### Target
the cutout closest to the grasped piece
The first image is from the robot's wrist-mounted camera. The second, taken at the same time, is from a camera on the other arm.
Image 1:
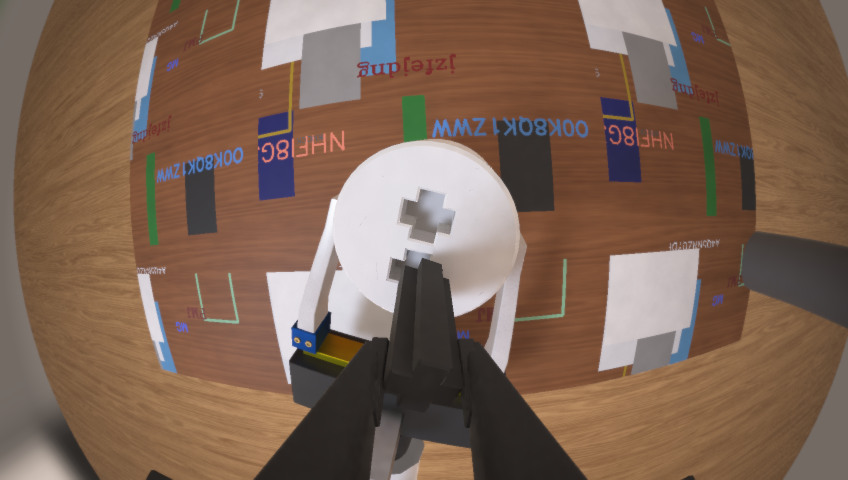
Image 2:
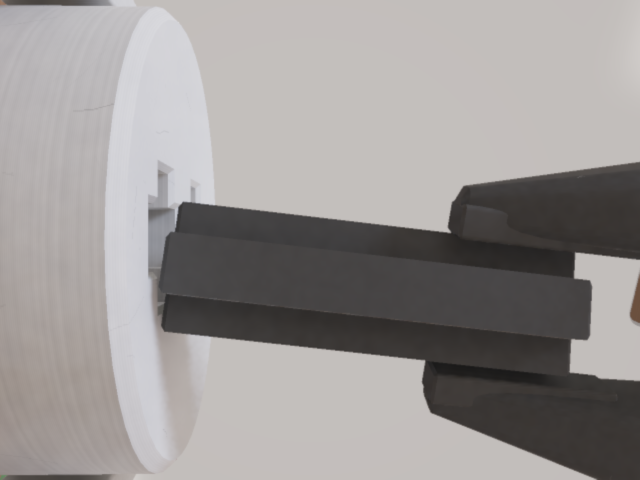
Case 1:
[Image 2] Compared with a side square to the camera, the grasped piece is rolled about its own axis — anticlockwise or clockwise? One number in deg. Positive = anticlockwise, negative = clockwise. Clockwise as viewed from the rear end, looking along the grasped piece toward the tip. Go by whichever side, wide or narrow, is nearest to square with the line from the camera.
-4
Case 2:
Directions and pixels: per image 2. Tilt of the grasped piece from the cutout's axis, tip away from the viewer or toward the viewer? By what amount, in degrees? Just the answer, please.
0°
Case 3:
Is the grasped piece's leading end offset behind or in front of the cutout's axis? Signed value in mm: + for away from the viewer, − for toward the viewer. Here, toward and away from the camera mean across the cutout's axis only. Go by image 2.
0
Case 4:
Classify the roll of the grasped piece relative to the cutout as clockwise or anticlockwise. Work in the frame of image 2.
clockwise
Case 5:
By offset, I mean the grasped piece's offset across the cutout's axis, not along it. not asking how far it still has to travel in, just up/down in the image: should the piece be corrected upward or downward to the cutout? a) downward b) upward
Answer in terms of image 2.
b
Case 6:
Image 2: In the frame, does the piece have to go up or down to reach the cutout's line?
It has to go up in the frame.
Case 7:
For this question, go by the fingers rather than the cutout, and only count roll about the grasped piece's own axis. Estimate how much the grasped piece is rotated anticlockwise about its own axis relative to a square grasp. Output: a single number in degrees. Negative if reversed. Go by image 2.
-19
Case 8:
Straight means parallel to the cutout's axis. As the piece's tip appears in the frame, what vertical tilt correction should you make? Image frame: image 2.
Tip tilted down
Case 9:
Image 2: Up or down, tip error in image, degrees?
Up 7°
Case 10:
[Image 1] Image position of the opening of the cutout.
(413, 275)
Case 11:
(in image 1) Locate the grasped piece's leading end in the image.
(423, 279)
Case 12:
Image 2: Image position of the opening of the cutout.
(166, 237)
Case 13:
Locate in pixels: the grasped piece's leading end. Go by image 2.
(174, 267)
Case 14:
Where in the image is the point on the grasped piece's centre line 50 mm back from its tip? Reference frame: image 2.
(470, 301)
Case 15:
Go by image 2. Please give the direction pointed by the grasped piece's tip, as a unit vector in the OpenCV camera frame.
[-0.99, -0.12, -0.03]
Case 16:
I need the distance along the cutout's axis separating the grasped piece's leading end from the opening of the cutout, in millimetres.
1 mm
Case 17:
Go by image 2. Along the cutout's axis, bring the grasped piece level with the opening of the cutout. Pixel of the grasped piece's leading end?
(166, 267)
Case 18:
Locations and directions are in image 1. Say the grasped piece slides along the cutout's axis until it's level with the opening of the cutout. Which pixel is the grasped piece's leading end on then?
(424, 278)
